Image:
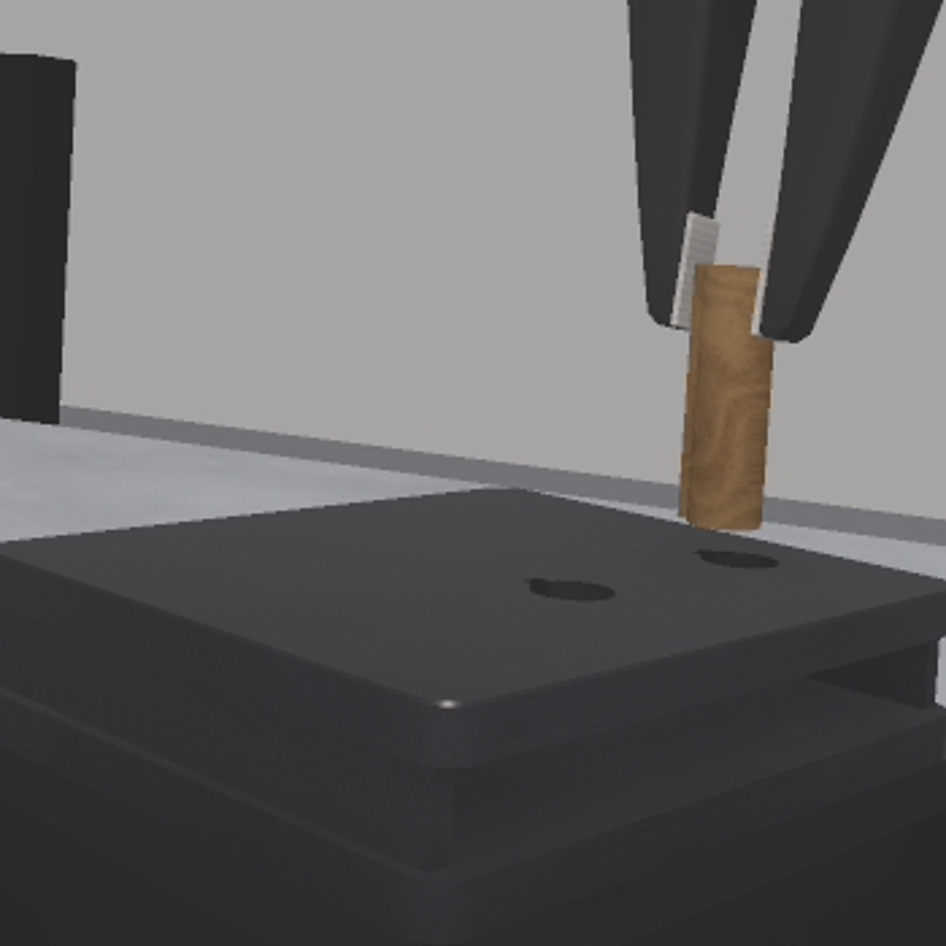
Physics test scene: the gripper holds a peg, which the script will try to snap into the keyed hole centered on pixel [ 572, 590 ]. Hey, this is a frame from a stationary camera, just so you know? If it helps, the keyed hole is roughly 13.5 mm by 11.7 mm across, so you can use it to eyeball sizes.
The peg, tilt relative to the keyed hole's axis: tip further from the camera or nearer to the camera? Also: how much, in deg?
0°
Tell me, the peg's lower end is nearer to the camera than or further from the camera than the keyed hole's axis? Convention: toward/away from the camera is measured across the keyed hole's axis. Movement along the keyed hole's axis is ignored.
further
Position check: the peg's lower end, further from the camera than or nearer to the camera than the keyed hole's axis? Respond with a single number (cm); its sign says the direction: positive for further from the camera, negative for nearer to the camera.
+3.17
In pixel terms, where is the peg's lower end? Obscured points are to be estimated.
(723, 523)
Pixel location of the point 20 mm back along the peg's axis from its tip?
(733, 388)
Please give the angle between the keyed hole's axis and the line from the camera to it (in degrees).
78
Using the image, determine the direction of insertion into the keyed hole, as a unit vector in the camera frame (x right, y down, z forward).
[-0.06, 1.00, 0.05]
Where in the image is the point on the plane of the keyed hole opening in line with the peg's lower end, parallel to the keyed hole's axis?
(721, 555)
